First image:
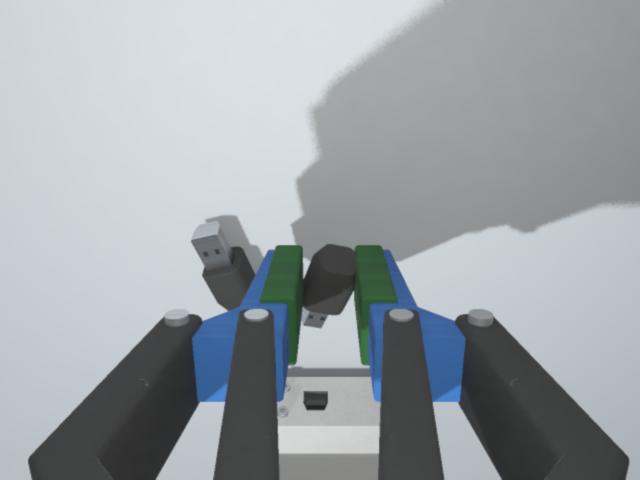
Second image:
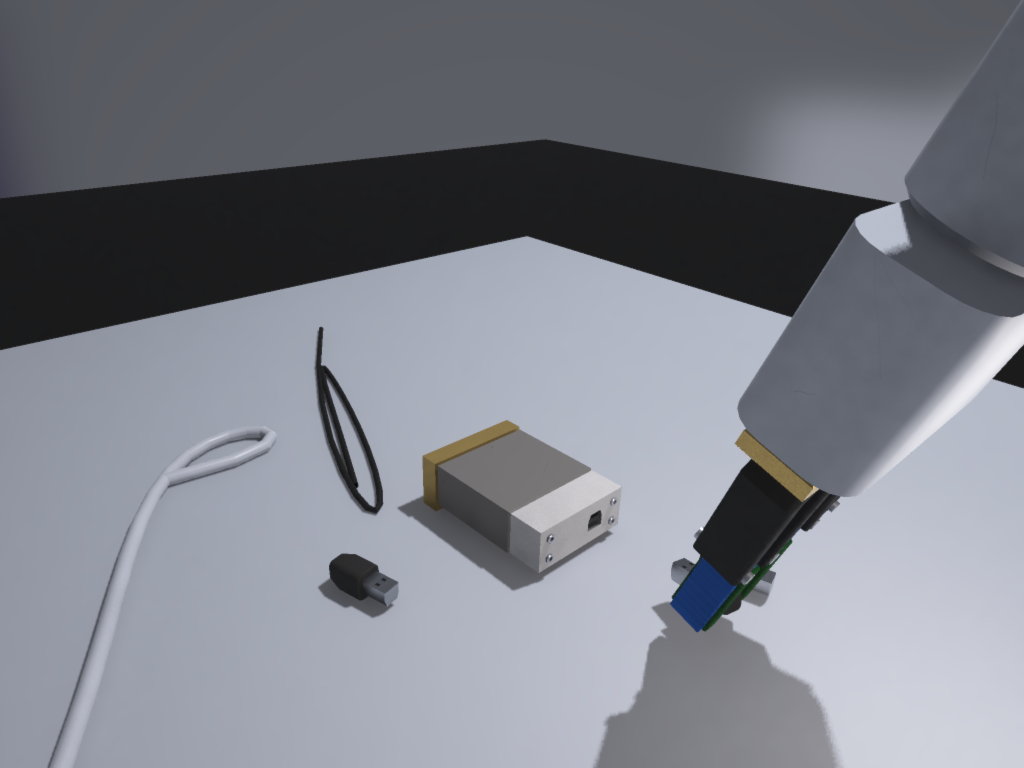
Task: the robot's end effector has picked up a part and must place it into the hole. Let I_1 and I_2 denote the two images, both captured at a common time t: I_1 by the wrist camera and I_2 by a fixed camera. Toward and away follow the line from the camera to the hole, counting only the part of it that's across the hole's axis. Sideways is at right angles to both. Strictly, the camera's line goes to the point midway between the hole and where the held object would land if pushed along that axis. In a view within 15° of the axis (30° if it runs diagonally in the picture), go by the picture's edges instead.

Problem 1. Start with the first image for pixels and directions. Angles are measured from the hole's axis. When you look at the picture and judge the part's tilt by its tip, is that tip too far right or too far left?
The tip is too far left.

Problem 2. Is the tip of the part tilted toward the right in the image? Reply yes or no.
no

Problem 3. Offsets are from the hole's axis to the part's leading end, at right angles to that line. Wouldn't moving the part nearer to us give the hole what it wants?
No

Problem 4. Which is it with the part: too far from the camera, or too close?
Too close to the camera, 0.8 mm.

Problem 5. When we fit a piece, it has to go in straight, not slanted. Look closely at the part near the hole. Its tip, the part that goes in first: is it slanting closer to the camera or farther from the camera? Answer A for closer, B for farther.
B
